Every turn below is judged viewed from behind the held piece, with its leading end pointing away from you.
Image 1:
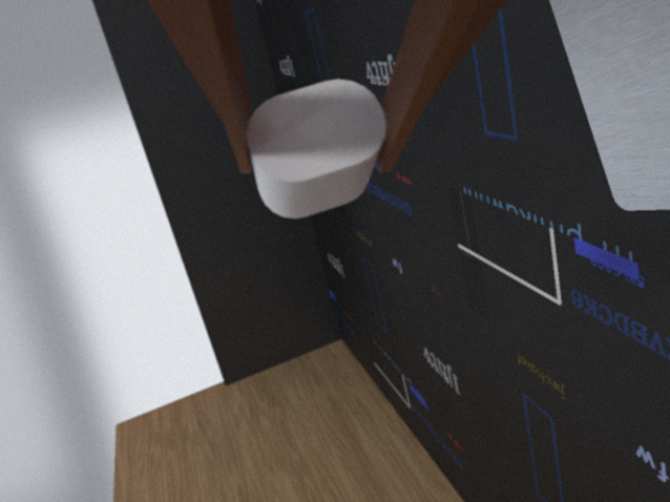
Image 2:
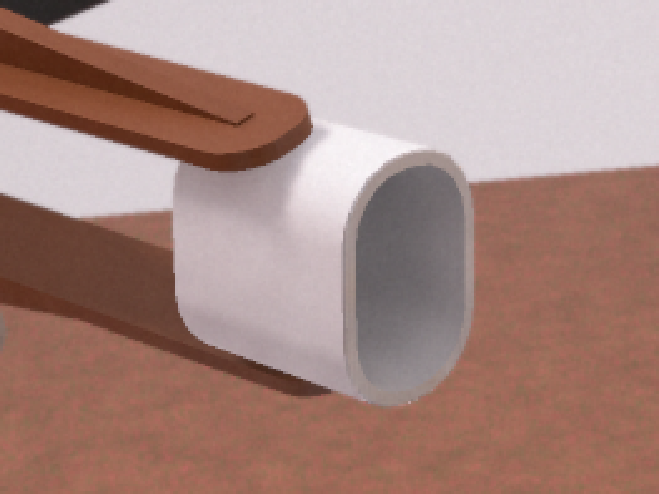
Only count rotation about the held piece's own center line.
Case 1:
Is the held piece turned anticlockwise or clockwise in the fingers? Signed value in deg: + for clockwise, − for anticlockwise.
-19
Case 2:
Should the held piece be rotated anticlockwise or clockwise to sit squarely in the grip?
clockwise
